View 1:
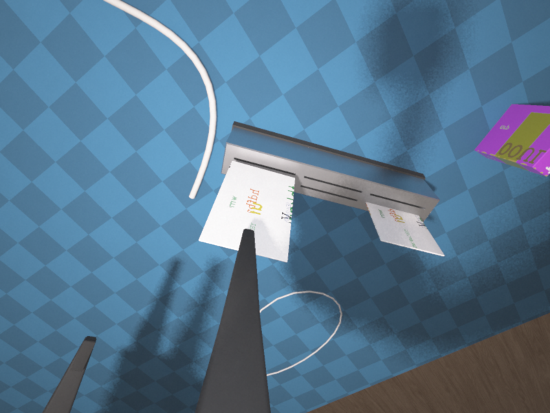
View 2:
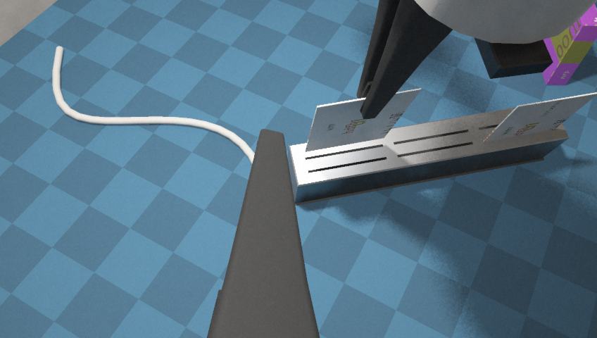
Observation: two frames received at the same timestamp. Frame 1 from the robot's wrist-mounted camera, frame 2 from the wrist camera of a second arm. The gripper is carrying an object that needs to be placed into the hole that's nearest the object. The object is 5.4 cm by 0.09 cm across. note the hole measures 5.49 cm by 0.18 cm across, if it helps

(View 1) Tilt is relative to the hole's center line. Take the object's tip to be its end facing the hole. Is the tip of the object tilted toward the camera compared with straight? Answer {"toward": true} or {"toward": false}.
{"toward": true}

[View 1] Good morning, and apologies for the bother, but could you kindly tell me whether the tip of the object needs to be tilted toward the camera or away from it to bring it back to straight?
Away

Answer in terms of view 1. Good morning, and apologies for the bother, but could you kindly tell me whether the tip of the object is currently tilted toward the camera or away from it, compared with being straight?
Toward

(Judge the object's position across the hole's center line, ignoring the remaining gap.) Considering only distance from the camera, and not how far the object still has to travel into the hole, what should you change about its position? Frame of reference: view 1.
Move it farther from the camera

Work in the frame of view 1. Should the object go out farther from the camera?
Yes

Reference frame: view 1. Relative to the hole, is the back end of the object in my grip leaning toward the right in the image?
No
